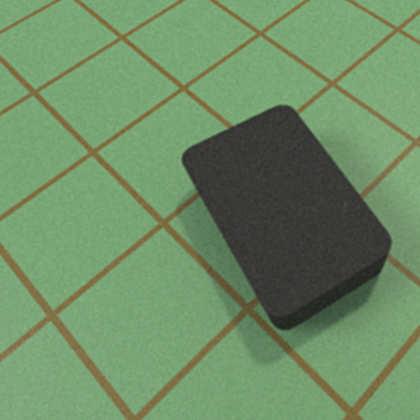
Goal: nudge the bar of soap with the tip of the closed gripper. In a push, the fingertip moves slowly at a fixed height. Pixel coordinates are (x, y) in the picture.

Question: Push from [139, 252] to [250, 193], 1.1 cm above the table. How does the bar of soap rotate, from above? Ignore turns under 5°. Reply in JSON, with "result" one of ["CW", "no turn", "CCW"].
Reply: {"result": "CW"}

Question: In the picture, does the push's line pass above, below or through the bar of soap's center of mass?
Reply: Above it

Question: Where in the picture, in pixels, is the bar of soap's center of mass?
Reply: [283, 210]

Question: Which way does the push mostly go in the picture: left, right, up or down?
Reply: right
